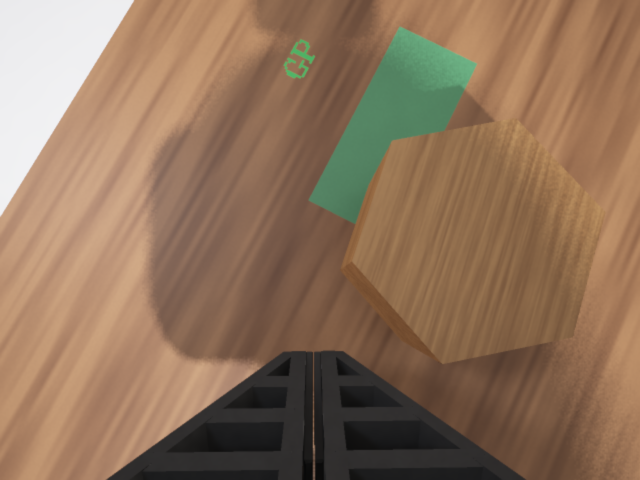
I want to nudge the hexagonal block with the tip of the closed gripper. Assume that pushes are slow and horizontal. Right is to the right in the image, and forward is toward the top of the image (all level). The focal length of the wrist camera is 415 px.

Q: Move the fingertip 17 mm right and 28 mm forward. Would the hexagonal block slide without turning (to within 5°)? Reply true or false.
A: false

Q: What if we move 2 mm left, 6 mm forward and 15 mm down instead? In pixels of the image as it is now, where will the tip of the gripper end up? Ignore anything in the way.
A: (305, 341)

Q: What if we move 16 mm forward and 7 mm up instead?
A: (313, 307)

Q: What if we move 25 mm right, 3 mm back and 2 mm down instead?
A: (426, 391)
